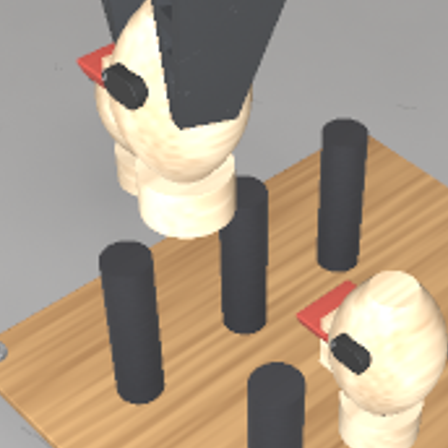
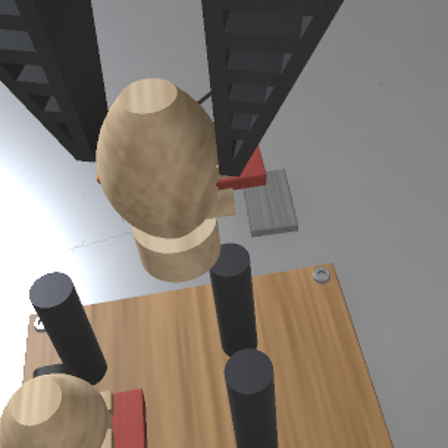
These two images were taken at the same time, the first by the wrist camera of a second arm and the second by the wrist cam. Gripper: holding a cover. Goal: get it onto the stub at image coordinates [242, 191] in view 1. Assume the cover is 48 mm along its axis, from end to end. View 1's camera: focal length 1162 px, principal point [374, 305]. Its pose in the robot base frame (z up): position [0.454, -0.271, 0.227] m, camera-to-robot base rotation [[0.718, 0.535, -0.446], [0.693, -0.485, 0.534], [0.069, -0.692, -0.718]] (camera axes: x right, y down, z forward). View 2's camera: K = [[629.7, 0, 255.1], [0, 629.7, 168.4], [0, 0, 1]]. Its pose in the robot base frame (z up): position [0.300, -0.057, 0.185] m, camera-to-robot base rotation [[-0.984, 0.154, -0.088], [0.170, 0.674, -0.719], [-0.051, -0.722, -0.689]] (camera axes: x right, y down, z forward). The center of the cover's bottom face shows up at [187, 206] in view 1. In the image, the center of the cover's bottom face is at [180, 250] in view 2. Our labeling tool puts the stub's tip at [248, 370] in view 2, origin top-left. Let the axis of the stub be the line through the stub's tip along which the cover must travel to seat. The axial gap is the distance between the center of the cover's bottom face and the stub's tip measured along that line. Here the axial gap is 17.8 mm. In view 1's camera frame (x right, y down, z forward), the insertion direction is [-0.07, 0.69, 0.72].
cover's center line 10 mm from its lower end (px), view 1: [185, 169]
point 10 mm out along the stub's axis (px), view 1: [242, 158]
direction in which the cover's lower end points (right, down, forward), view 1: [-0.07, 0.69, 0.72]
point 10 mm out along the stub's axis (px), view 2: [246, 348]
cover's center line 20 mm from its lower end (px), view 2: [168, 193]
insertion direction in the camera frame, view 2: [0.05, 0.72, 0.69]
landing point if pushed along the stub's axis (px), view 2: [189, 292]
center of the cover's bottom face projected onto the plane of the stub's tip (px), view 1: [191, 267]

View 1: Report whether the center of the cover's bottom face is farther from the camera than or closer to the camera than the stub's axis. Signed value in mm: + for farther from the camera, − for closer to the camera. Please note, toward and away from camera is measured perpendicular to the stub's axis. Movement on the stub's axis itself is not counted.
-25

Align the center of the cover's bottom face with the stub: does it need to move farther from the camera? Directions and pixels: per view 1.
yes

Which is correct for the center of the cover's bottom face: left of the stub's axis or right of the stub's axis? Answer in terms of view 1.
left

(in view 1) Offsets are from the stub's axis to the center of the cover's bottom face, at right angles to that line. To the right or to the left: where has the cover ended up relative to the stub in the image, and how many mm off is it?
To the left, 12 mm

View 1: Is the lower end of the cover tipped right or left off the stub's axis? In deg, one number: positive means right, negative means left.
0
